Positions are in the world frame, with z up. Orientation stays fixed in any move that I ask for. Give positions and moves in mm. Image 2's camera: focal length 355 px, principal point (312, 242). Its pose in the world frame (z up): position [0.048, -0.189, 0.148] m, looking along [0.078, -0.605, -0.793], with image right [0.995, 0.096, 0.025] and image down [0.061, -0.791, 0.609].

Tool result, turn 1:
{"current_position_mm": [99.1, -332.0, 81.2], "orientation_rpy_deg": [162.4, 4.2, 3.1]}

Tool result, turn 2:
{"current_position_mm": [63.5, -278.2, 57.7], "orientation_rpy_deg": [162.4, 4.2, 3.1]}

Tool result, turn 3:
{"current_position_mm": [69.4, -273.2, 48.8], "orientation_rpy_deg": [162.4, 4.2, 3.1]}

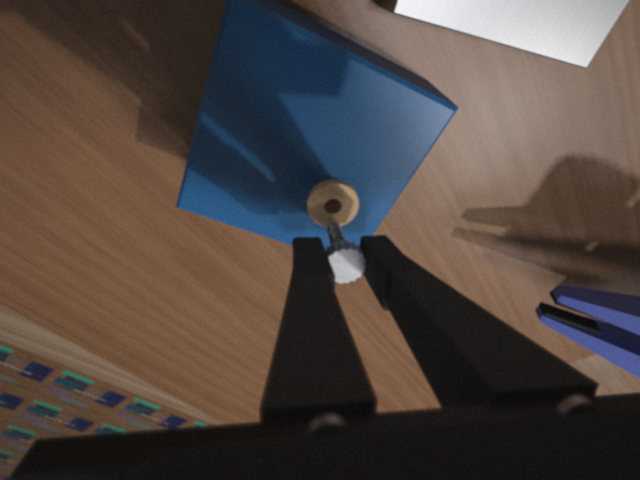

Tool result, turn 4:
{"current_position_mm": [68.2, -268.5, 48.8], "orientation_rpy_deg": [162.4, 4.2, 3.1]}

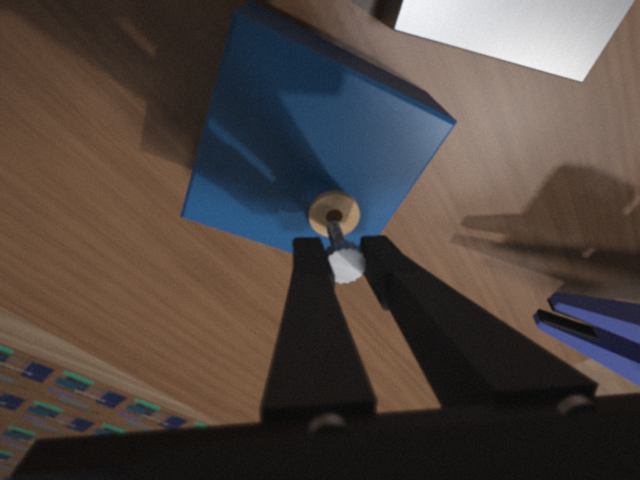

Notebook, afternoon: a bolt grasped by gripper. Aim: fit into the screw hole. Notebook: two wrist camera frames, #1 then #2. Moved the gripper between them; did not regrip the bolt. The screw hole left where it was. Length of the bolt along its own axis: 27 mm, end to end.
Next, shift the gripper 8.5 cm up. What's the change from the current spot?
[0.0, 0.0, 85.0]
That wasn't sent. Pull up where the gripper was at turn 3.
[69.4, -273.2, 48.8]
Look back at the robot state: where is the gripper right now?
[68.2, -268.5, 48.8]
